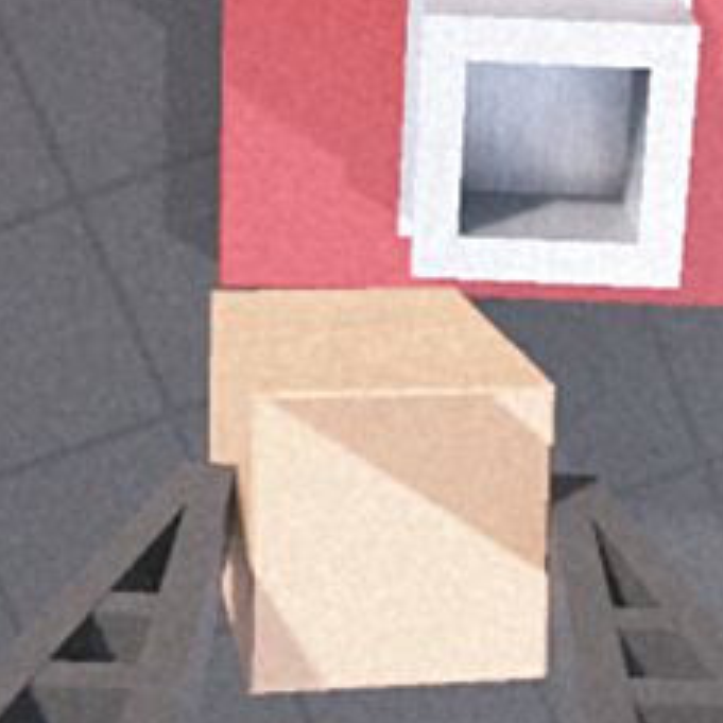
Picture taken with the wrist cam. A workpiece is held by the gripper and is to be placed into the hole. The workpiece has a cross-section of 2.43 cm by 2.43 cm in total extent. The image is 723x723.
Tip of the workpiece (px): [331, 408]
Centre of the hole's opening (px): [553, 153]
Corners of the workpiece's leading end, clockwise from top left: [211, 290], [453, 287], [447, 521], [208, 530]
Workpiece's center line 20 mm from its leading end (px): [361, 463]
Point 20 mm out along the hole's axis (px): [563, 197]
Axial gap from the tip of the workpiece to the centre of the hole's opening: 77.2 mm
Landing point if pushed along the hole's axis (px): [356, 181]
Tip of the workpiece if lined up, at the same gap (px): [602, 370]
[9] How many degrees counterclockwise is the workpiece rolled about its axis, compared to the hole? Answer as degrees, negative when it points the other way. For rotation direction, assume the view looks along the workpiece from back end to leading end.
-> 0
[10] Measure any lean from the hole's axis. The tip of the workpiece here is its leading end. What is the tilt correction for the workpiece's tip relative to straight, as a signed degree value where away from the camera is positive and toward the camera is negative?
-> -8°
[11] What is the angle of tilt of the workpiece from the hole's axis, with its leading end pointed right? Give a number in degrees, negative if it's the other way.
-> -11
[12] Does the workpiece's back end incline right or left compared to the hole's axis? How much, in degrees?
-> 11° right
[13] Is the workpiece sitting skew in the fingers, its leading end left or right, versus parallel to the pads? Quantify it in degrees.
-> 10° left
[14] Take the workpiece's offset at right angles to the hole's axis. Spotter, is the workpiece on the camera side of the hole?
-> No
